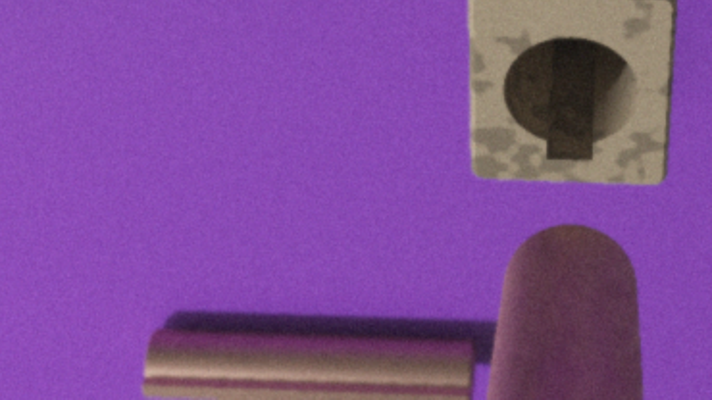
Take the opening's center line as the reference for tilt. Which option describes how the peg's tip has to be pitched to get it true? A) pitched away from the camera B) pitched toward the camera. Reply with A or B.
B

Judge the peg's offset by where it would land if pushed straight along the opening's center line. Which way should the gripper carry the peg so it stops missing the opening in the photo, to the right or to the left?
It should carry it to the left.

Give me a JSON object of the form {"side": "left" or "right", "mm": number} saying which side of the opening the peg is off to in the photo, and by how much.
{"side": "right", "mm": 0.7}

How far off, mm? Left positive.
-0.7 mm

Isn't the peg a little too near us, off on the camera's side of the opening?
No

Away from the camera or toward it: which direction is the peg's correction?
Toward the camera.
